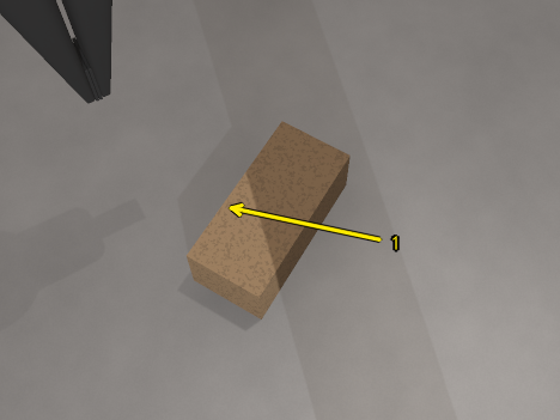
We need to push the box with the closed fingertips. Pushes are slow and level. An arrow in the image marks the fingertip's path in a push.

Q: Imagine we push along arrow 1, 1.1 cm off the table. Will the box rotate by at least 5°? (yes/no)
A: yes
